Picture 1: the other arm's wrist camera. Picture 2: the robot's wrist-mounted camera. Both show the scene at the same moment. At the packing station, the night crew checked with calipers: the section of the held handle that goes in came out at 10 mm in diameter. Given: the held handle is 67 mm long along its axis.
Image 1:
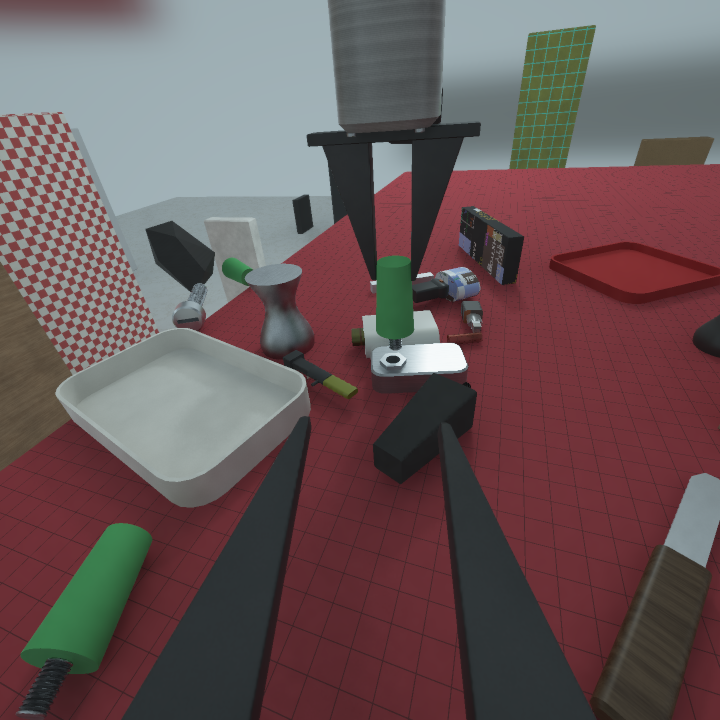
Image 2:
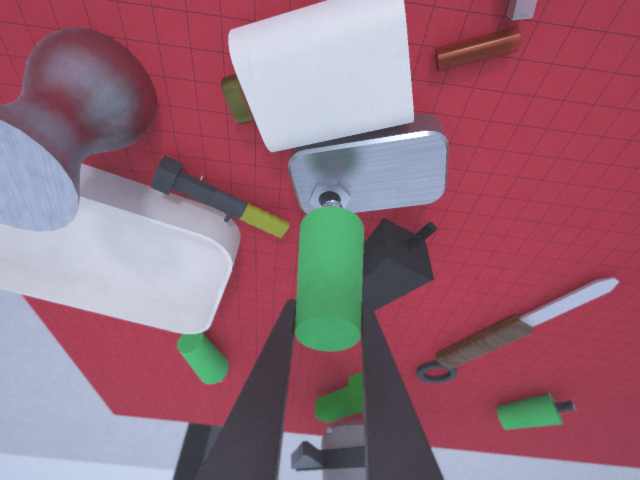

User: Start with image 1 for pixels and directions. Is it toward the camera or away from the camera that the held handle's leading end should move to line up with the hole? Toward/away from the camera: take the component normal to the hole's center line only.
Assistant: toward
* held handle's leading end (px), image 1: (395, 347)
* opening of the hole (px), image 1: (393, 359)
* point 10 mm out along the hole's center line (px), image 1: (392, 348)
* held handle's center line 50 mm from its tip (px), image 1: (394, 285)
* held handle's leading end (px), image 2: (332, 208)
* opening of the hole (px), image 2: (329, 200)
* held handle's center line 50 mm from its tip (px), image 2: (329, 295)
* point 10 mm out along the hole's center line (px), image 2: (329, 213)
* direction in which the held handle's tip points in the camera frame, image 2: [0.06, -0.71, 0.70]
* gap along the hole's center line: 9 mm
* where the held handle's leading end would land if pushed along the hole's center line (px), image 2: (333, 195)
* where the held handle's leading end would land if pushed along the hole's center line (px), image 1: (395, 357)
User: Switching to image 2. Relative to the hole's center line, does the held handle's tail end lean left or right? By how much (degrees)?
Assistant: 0°
